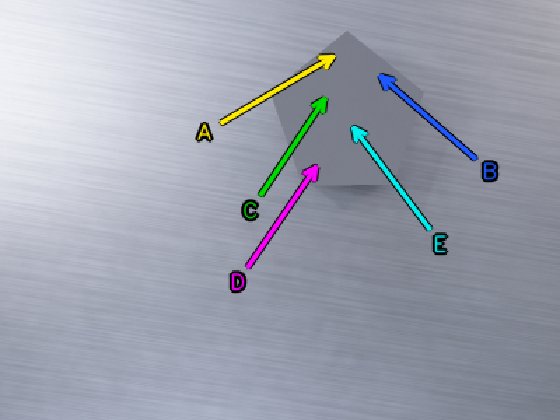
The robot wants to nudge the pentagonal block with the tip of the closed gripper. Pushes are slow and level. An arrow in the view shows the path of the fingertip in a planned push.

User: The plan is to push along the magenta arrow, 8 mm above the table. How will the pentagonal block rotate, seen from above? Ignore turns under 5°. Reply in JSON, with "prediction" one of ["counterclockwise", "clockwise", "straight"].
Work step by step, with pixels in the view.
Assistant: The push goes from (248, 266) to (315, 167).
In the view, it goes mostly up.
The center of mass is at (347, 120).
The push's line passes through the center of mass.
Pushing up, through the center of mass, slides it with almost no turn.
Answer: {"prediction": "straight"}
